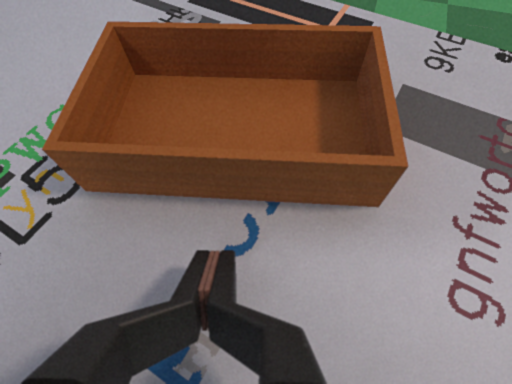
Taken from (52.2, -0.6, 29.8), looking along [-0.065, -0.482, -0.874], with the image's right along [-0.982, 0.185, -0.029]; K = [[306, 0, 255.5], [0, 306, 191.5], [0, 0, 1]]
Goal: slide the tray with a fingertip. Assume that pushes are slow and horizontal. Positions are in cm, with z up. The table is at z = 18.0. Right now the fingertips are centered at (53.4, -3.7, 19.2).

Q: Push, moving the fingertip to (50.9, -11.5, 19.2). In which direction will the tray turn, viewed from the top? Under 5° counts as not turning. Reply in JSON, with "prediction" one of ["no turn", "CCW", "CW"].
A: {"prediction": "CCW"}
